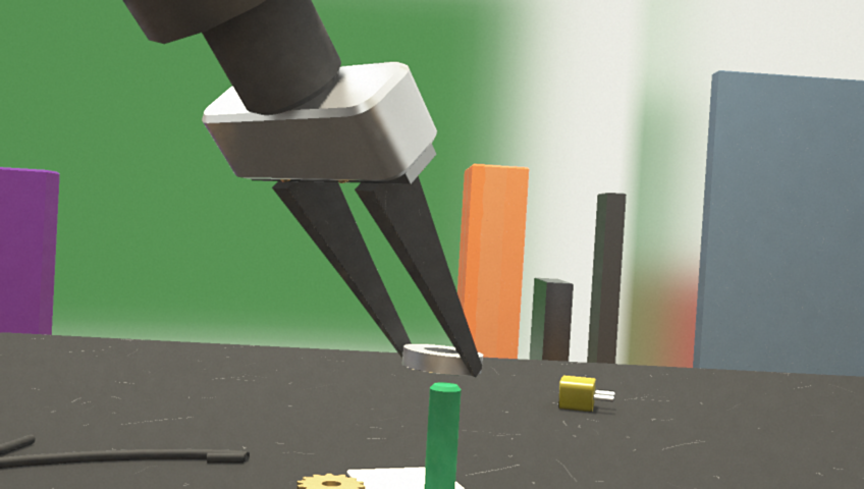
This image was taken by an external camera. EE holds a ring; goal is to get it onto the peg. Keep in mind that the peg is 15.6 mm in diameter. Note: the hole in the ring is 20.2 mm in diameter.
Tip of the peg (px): [445, 384]
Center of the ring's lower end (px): [441, 368]
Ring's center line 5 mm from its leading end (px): [442, 358]
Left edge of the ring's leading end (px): [401, 363]
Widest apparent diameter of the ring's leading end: 80 px
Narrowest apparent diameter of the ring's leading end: 11 px
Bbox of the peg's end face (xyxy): [434, 382, 457, 386]
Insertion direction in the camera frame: [-0.06, 1.00, 0.02]
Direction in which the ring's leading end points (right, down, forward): [-0.11, 0.99, 0.00]
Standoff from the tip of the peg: 8.5 mm
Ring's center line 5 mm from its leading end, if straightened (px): [442, 358]
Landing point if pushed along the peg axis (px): [440, 385]
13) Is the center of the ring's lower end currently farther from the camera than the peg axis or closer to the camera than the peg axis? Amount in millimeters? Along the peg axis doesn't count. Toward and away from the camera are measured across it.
Can't tell exactly from this view: somewhere between 11.0 mm closer and 1.0 mm farther. I'd look again from closer, or from another side.
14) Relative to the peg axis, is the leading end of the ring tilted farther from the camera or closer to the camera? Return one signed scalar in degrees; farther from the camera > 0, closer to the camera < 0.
-1.1
